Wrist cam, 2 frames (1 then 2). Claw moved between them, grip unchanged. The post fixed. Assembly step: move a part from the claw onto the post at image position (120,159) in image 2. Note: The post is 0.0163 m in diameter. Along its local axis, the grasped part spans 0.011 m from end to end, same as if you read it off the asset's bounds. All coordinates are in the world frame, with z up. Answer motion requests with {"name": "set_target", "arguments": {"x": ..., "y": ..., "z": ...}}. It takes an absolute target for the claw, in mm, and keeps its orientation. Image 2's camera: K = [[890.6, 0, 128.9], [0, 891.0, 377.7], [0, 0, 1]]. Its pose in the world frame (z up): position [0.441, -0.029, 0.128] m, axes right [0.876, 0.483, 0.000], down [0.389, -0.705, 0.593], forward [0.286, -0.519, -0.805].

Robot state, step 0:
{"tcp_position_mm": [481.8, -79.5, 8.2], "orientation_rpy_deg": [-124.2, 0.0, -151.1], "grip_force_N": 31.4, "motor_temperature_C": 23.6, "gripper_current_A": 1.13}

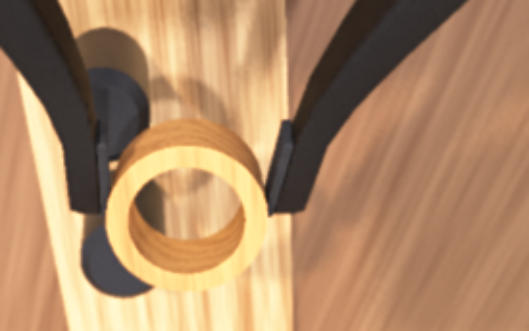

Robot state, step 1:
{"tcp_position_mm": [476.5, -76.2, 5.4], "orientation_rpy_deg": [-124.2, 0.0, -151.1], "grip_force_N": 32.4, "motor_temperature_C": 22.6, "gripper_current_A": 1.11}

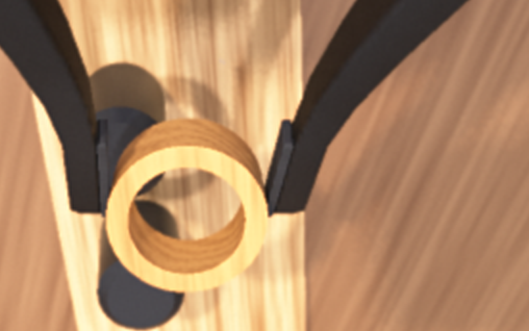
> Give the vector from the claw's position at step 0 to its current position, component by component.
[-5.3, 3.3, -2.8]
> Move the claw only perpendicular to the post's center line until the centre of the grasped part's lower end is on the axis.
{"name": "set_target", "arguments": {"x": 468.0, "y": -82.0, "z": 5.4}}
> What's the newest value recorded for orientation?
[-124.2, 0.0, -151.1]
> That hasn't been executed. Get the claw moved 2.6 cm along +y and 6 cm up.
{"name": "set_target", "arguments": {"x": 476.5, "y": -50.2, "z": 65.4}}
